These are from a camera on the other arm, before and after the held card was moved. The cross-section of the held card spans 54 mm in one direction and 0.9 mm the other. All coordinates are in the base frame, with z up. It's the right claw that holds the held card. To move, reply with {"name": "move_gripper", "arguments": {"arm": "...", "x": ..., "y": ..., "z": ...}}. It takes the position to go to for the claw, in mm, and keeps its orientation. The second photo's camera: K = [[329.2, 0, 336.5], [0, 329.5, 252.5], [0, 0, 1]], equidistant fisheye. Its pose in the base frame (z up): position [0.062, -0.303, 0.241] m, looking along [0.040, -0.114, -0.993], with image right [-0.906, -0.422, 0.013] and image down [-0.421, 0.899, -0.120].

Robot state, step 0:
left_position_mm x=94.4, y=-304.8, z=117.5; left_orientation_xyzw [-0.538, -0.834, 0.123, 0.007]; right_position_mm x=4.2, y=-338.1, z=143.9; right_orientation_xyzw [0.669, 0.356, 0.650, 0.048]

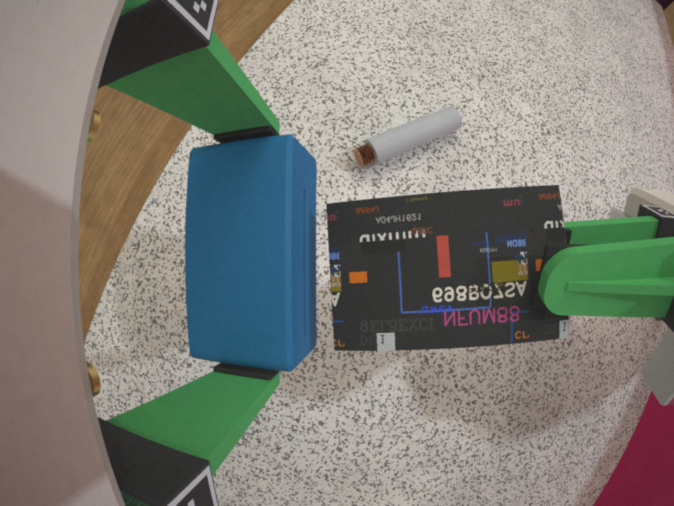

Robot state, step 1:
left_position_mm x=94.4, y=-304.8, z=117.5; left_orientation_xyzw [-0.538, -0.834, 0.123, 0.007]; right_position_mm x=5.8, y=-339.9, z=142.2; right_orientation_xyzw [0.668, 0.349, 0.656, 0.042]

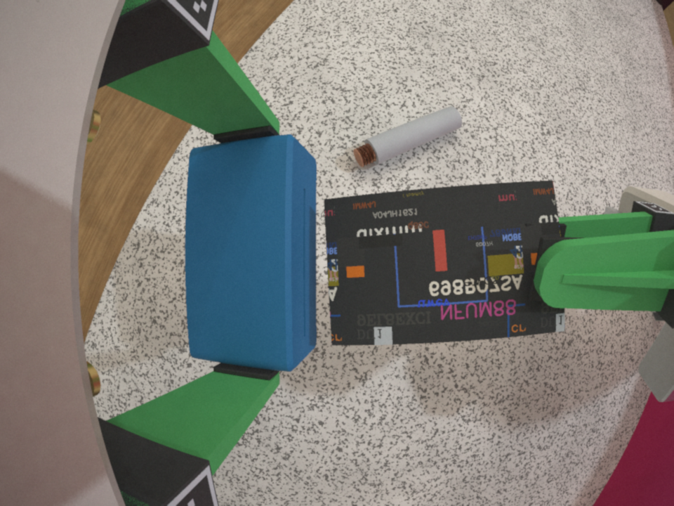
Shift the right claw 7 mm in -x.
{"name": "move_gripper", "arguments": {"arm": "right", "x": -1.2, "y": -339.9, "z": 142.2}}
